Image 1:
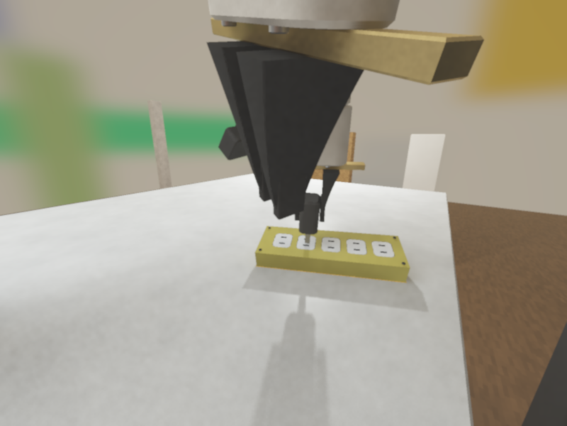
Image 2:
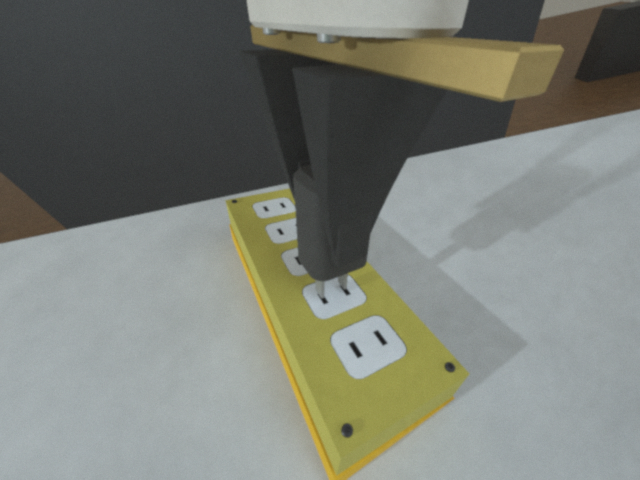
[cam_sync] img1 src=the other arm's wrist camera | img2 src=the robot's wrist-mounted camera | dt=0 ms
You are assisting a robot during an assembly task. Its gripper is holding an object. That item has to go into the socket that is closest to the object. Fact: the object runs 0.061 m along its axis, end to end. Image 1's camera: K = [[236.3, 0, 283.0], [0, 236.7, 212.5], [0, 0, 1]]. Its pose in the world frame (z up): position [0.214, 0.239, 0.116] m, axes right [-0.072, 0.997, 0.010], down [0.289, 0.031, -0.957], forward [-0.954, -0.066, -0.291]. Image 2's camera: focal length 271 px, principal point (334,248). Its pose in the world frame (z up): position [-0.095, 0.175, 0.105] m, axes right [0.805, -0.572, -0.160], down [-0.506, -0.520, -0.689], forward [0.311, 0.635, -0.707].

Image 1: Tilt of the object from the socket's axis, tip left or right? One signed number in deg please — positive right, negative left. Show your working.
Tip at (307,240)
50 mm back along its center line: (310,205)
If it were straight, that would be at (308,205)
The difference has a component of 1.7 px right
At about 0.87 px/mm, that's 1.7 / 0.87 = 2.0 mm
Its tail end leans asin(2.0 / 50) = 2° that way, so its tip points left
=> -2

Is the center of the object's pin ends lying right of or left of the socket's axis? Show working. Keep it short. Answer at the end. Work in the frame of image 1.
Tip at (307,240), socket at (306,242)
Gap along the axis ≈ 2.6 mm
Pushed straight in, it lands at (307,241)
Its miss has a component of 1.0 px right
Scale that way ≈ 0.79 px/mm
Offset = 1.0 / 0.79 = 1.3 mm
=> right

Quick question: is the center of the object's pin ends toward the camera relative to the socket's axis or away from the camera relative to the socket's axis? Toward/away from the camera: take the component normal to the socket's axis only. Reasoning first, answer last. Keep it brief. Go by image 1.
Image 1: tip at (307,240), socket at (306,242)
Image 2: tip at (331,289), socket at (334,294)
Let g be the gap along the axis, d the offset away from image 1's camera, and s the offset to the right in image 1
s ≈ 1.3 mm
In image 1 it looks 2.7 mm out along the axis: 0.79 g + 0.61 d = 2.7
In image 2 it looks 2.0 mm out along the axis: 0.66 g - 0.45 d + 0.6 s = 2.0
Solving: g = 2.6 mm, d = 1.1 mm
=> away

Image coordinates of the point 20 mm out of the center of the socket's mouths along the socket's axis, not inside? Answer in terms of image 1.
(306,229)

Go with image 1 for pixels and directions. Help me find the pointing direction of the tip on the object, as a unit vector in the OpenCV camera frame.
[0.00, 0.86, 0.51]

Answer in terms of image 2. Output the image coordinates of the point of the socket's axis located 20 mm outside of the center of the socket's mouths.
(336,264)

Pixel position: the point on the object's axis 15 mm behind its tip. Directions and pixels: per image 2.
(332,266)

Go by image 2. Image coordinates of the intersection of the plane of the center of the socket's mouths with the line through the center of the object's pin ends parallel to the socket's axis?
(331,293)
